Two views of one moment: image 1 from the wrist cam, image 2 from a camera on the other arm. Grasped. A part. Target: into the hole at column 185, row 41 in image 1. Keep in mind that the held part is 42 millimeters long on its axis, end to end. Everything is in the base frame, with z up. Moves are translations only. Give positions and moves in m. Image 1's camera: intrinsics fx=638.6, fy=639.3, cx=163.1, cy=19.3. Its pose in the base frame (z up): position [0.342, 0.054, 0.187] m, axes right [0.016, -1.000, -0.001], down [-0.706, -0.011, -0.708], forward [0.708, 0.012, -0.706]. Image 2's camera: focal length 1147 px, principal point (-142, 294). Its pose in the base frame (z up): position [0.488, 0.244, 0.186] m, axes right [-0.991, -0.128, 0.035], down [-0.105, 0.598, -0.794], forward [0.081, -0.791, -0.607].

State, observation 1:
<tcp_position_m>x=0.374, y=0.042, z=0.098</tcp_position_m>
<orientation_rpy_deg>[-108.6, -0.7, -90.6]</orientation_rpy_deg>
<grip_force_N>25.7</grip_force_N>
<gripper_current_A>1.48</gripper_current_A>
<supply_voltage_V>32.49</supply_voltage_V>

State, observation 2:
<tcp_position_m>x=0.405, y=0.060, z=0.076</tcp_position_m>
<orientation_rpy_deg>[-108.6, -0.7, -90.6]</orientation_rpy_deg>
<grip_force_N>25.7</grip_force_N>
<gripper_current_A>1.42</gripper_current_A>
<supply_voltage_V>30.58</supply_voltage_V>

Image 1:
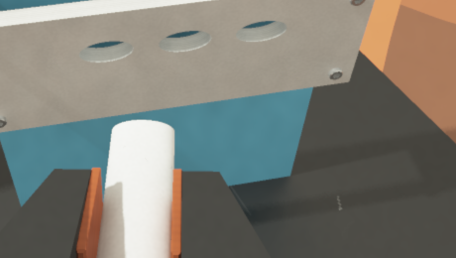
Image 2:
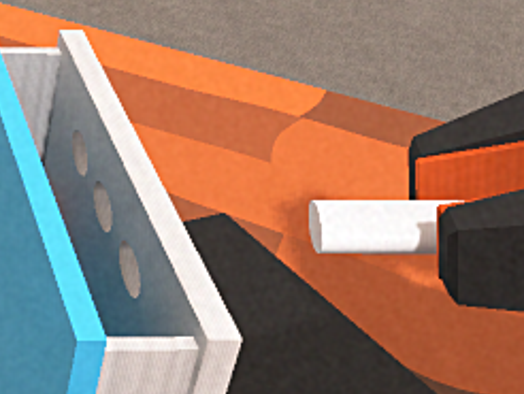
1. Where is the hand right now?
x=0.405, y=0.060, z=0.076

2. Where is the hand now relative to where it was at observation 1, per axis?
x=0.031, y=0.018, z=-0.022

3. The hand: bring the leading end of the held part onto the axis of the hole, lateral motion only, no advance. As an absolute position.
x=0.408, y=0.045, z=0.071
